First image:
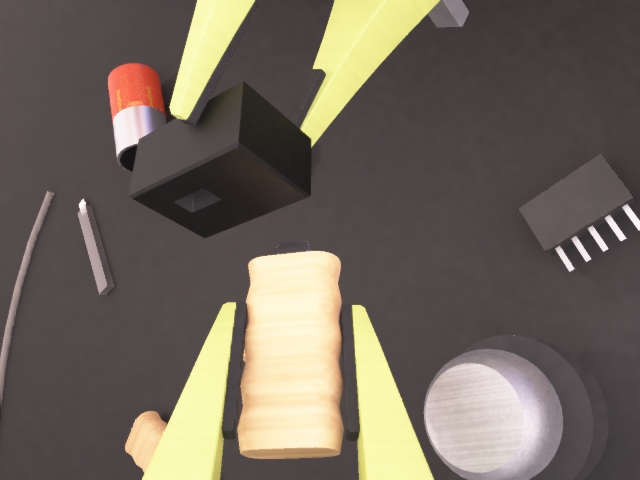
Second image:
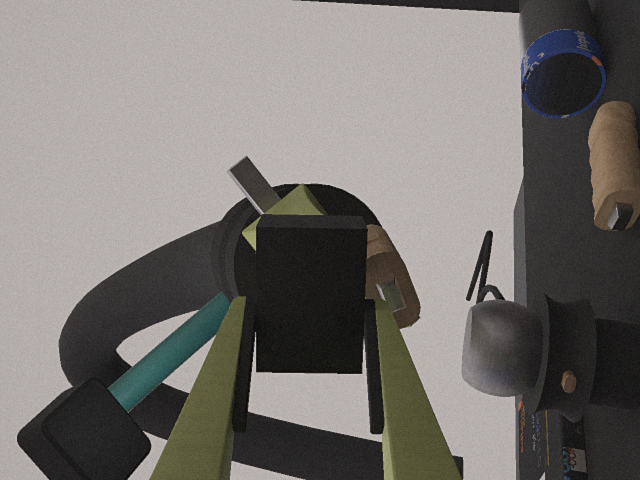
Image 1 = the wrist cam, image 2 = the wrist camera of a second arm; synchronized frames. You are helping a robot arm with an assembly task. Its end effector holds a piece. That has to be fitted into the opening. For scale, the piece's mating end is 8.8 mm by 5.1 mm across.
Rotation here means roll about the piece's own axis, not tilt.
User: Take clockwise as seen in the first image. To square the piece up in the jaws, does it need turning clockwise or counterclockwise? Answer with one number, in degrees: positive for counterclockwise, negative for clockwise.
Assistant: -15
